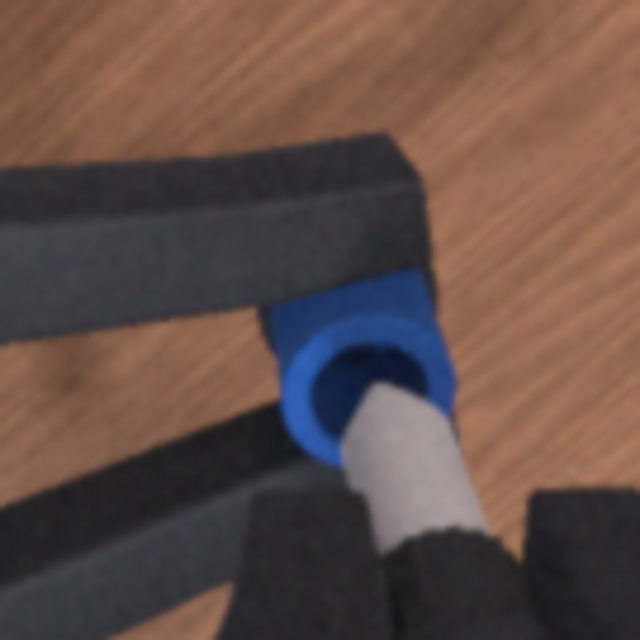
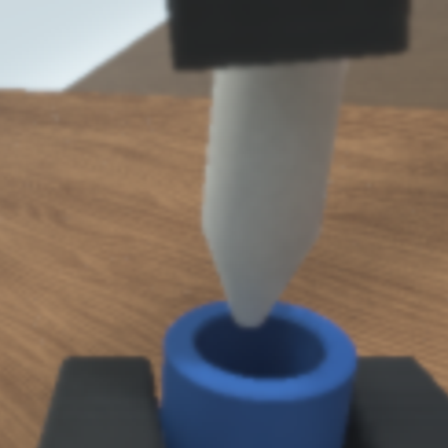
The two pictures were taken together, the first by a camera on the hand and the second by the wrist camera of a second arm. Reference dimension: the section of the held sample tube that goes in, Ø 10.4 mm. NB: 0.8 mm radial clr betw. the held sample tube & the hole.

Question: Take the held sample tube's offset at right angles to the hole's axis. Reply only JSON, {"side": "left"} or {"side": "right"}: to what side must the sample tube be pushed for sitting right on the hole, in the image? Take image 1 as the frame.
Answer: {"side": "left"}
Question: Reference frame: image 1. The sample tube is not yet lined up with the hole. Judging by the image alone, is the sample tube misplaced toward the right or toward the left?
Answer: Toward the right
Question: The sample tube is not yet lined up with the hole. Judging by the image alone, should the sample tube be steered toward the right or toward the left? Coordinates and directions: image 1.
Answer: Toward the left
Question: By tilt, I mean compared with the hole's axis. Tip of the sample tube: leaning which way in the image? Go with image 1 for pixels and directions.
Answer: Left
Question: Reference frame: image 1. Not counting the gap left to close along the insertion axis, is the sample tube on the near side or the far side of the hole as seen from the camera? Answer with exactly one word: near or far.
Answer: near
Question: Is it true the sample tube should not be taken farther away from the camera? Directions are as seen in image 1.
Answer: No
